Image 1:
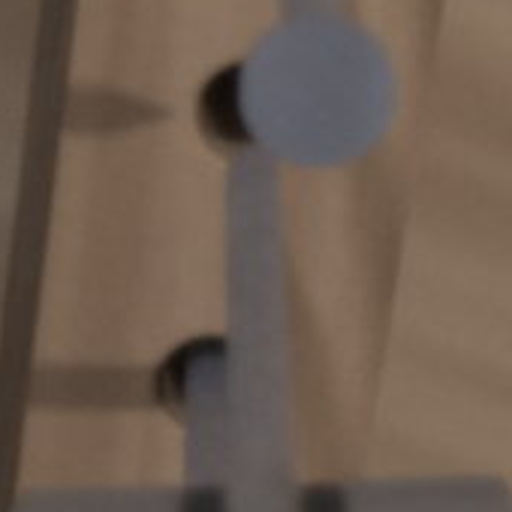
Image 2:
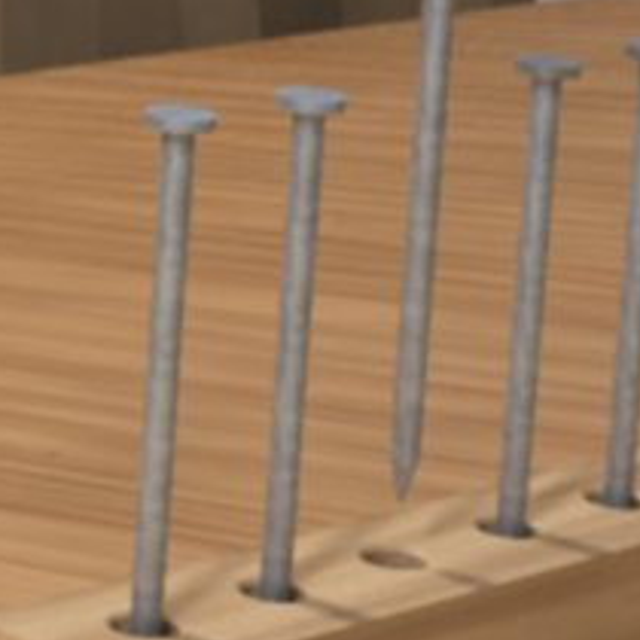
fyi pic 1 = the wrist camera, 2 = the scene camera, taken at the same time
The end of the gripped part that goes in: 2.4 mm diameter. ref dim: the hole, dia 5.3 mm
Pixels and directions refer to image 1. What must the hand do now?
It's lined up and straight, so guide it straight in.
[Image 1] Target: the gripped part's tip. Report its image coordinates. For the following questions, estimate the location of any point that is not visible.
(251, 149)
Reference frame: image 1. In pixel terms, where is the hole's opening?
(250, 116)
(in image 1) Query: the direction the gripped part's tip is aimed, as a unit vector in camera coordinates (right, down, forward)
[-0.01, -0.34, 0.94]
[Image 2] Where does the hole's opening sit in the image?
(396, 557)
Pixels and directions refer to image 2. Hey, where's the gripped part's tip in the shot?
(400, 502)
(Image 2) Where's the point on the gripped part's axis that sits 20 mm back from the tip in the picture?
(419, 256)
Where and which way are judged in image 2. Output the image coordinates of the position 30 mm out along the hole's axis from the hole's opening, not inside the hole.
(424, 188)
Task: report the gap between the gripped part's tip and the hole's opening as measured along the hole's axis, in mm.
5
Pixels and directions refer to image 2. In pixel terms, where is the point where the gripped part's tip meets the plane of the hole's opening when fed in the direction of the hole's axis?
(396, 557)
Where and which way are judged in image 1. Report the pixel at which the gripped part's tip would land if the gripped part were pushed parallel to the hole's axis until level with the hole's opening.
(250, 117)
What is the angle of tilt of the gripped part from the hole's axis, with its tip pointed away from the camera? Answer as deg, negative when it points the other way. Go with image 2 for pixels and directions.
0
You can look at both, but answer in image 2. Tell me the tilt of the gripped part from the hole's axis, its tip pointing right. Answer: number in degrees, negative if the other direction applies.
0
